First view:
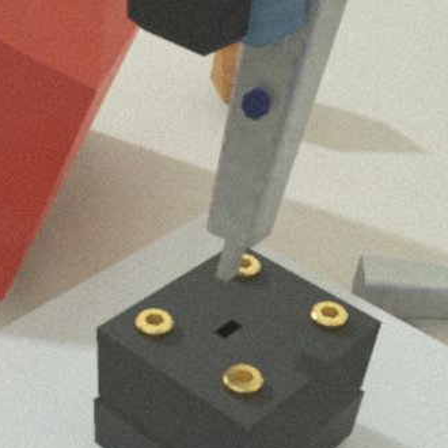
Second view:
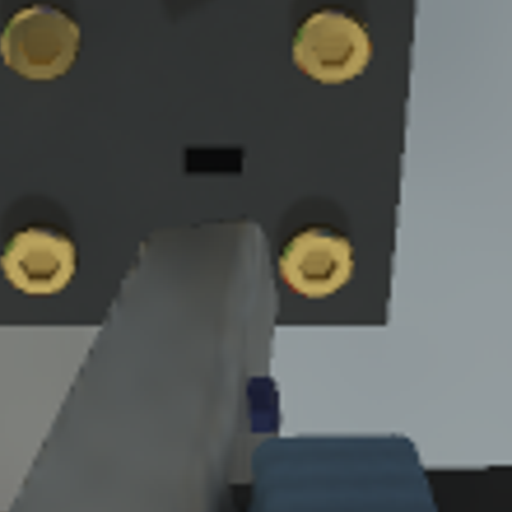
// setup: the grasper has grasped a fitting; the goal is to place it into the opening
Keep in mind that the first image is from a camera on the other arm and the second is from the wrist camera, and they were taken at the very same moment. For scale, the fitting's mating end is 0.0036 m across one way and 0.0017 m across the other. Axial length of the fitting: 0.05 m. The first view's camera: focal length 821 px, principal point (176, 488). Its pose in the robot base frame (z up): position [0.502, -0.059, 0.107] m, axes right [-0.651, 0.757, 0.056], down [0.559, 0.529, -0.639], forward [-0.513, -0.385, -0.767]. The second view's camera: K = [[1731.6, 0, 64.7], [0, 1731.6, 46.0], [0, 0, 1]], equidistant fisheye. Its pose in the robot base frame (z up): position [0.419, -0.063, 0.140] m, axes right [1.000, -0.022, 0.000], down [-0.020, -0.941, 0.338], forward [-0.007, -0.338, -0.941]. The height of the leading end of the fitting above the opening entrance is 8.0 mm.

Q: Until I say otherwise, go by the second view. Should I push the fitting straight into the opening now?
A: Not yet. Tilt the fitting's back end 11° to the right and 3° further from the camera, pivoting on its tip. Turn it 13° clockwise, as seen from its back end. Shift the fitting 1.3 mm nearer to the camera. Then push it straight in.
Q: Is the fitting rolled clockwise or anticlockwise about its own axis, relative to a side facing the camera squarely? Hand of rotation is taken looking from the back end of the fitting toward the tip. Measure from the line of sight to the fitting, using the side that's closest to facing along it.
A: anticlockwise
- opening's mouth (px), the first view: (228, 329)
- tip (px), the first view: (227, 275)
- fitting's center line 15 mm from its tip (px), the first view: (257, 160)
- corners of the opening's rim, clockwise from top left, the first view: (213, 331), (231, 319), (243, 326), (224, 339)
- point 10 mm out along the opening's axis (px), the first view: (236, 267)
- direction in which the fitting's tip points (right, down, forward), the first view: [-0.19, 0.73, 0.65]
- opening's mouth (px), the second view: (213, 160)
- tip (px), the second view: (222, 231)
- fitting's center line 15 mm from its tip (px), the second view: (188, 347)
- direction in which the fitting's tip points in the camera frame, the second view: [0.20, -0.33, 0.92]
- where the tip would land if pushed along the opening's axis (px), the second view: (212, 178)
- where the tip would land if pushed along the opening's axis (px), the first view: (221, 324)
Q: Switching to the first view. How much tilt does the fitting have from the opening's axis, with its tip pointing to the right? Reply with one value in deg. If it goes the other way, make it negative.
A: -7
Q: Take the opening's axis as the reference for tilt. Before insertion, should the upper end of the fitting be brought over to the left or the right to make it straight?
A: left
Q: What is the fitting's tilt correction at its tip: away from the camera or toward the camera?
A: The tip needs 9° away from the camera.
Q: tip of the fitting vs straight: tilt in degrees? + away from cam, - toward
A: -9°
